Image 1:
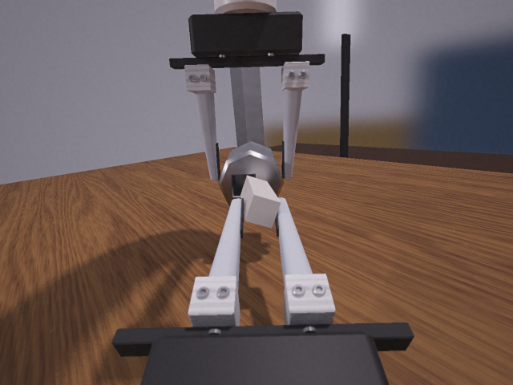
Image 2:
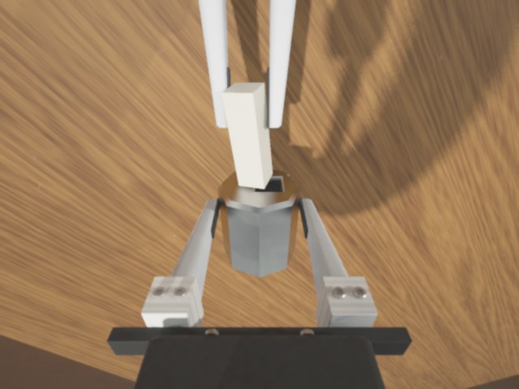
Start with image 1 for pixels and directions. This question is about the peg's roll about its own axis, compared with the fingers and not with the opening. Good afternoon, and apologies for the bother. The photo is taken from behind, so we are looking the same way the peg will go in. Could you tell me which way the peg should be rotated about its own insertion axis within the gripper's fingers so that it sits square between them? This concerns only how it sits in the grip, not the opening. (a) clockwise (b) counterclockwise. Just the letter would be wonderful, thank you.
b
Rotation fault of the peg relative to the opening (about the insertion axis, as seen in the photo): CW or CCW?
CW
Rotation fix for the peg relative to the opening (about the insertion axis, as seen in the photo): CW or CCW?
CCW
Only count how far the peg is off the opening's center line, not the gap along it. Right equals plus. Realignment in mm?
-8 mm
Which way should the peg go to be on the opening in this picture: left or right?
left
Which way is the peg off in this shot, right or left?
It's off to the right.
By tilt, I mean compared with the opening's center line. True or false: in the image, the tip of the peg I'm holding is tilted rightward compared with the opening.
False
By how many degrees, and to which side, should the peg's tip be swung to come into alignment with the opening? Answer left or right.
6 degrees, right
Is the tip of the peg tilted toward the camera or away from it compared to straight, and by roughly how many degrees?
Away from the camera, 4°
